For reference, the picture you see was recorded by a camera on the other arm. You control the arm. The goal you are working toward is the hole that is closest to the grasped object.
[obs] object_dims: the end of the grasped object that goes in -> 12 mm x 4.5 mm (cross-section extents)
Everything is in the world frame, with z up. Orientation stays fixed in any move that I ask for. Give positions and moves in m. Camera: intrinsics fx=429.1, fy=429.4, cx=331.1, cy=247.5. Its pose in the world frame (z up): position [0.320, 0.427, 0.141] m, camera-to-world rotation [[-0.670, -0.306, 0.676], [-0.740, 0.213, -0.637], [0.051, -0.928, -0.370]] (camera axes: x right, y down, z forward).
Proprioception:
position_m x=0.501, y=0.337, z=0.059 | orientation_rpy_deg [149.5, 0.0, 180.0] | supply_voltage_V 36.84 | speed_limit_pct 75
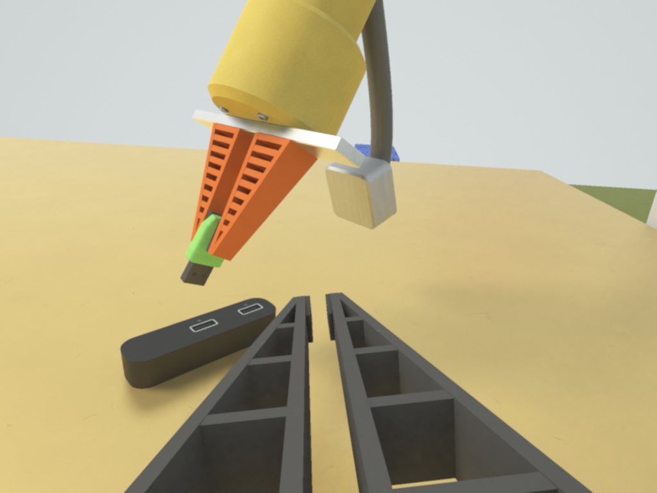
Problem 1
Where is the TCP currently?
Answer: x=0.501, y=0.337, z=0.059
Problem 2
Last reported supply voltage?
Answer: 36.84 V
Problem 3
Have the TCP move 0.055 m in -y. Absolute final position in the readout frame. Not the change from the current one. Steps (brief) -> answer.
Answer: Now at x=0.501, y=0.337, z=0.059
Move by x=0.000, y=-0.055, z=0.000
x: 0.501 + 0.000 = 0.501
y: 0.337 - 0.055 = 0.282
z: 0.059 + 0.000 = 0.059
Answer: x=0.501, y=0.282, z=0.059
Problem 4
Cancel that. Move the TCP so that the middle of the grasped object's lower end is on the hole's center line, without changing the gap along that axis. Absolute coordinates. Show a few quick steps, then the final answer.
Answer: Now at x=0.501, y=0.337, z=0.059
Move by x=0.000, y=-0.005, z=0.000
x: 0.501 + 0.000 = 0.501
y: 0.337 - 0.005 = 0.332
z: 0.059 + 0.000 = 0.059
Answer: x=0.501, y=0.332, z=0.059
